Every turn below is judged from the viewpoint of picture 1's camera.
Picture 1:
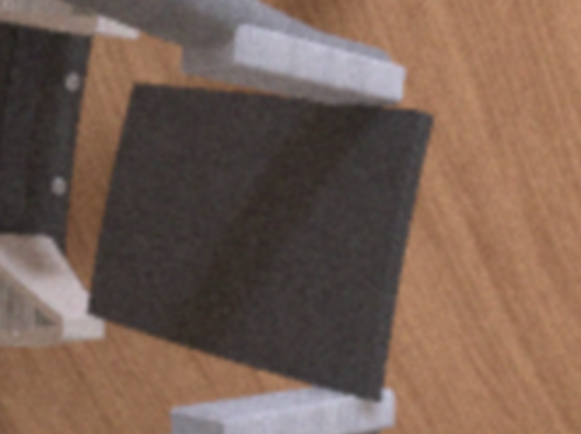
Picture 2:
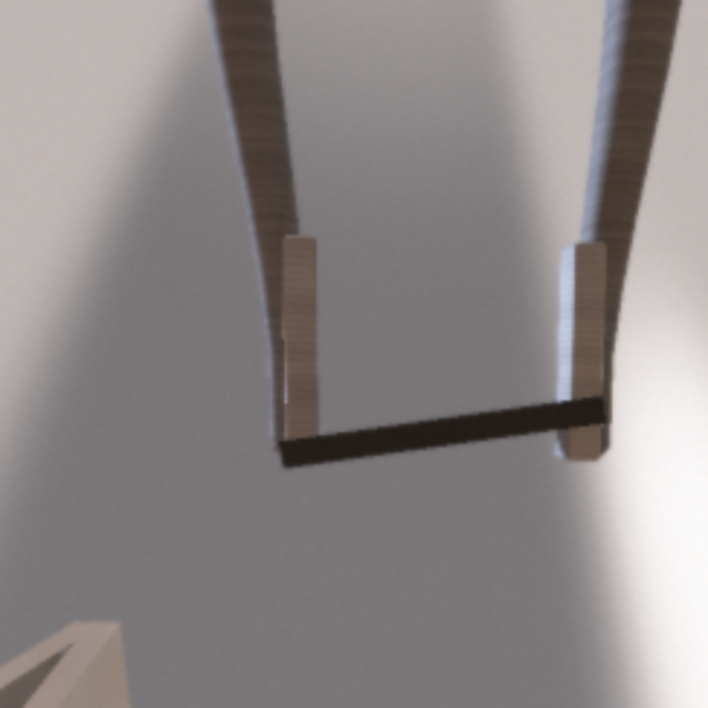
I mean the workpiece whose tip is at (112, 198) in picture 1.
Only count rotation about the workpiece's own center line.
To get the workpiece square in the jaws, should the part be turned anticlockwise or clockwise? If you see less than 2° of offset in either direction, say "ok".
Anticlockwise
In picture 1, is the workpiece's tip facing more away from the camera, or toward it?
Away
